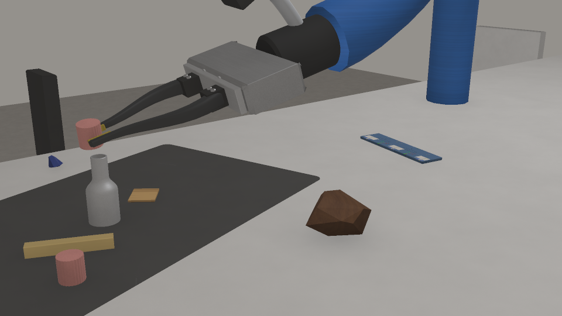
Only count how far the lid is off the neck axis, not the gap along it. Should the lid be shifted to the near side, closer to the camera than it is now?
No
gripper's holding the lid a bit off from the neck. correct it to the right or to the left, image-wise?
to the right
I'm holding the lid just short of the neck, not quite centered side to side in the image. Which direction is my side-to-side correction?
Rightward.
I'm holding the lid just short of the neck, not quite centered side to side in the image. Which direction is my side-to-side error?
Leftward.
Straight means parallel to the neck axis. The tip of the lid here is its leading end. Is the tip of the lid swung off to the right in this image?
Yes.
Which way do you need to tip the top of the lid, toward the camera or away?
away
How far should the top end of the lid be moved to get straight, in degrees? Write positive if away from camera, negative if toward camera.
+9°
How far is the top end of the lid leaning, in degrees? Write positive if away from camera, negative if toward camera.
-9°
